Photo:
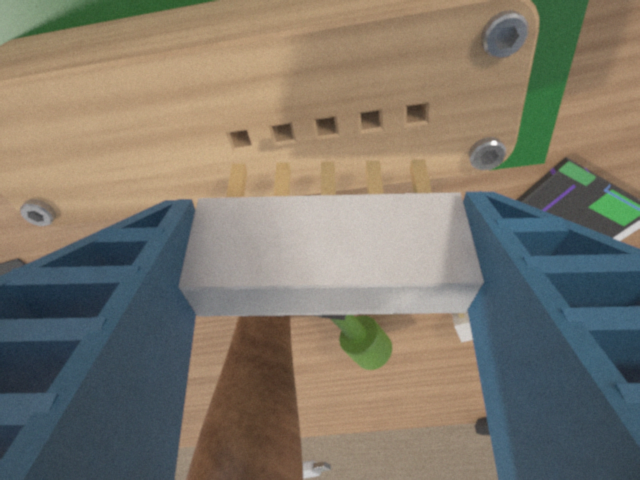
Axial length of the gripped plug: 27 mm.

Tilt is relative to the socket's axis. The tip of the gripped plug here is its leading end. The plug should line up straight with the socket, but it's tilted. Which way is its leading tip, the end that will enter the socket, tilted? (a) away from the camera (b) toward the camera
b
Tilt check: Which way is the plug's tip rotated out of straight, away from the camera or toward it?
The tip is rotated 9° toward the camera.
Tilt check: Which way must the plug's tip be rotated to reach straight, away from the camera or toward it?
The tip must be rotated 9° away from the camera.
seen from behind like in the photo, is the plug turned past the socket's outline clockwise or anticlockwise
clockwise
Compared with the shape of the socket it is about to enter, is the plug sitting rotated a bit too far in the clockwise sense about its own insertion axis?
Yes
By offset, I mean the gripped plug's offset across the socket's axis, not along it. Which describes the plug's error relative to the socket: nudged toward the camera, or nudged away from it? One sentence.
It's nudged away from the camera.
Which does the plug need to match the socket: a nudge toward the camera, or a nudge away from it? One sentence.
It needs a nudge toward the camera.
